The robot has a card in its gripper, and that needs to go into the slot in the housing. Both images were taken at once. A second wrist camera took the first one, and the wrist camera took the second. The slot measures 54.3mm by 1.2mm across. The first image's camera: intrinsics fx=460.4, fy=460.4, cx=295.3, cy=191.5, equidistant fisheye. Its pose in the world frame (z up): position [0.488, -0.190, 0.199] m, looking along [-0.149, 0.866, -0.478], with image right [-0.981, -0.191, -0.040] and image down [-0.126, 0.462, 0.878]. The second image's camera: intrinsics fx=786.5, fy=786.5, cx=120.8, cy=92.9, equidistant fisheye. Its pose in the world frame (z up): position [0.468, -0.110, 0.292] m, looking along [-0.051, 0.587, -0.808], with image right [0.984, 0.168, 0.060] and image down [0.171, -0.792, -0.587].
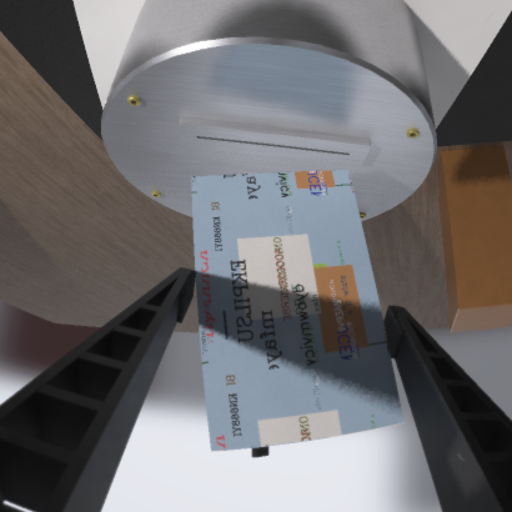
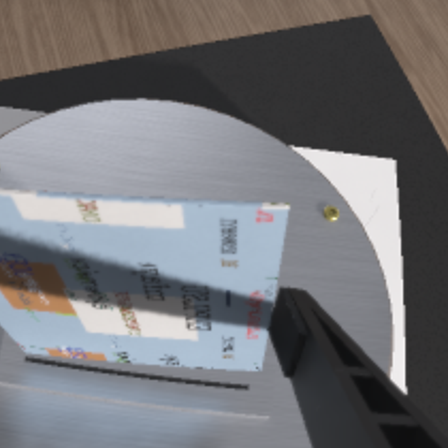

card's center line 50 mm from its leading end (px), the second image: [112, 289]
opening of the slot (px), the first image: [274, 145]
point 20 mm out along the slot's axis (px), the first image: [270, 195]
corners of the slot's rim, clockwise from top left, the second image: [29, 357], [244, 384], [244, 389], [28, 361]
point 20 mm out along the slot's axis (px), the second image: [144, 350]
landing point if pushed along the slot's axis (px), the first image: [273, 145]
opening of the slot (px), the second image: [137, 375]

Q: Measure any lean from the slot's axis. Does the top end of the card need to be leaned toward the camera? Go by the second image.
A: No

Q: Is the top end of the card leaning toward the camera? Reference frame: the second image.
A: Yes
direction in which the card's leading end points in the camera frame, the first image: [-0.14, -0.85, 0.50]
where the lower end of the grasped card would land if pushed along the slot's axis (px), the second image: [137, 375]

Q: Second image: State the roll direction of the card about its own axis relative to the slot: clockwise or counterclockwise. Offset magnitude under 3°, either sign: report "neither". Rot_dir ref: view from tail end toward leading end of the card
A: neither
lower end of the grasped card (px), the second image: [141, 362]
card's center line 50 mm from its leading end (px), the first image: [292, 317]
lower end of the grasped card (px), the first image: [271, 173]
